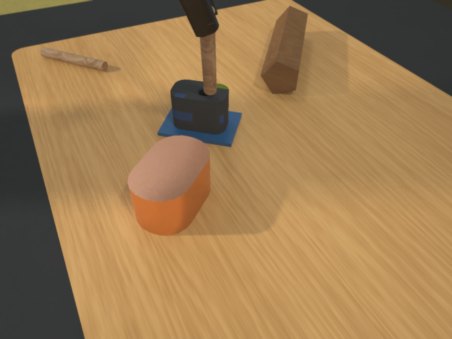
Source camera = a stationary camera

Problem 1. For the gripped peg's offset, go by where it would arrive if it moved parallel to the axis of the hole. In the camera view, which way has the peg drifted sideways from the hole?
To the right
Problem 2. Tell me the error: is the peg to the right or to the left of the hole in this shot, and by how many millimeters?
To the right, 4 millimeters
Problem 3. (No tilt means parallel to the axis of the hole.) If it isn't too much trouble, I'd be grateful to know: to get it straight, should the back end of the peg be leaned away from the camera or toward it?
Away
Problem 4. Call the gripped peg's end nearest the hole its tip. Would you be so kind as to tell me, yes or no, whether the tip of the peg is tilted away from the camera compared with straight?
Yes
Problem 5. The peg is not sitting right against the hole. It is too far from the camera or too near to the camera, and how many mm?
Too near to the camera, by 7 mm.
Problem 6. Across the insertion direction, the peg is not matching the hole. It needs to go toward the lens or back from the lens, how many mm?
Back from the lens, 7 mm.
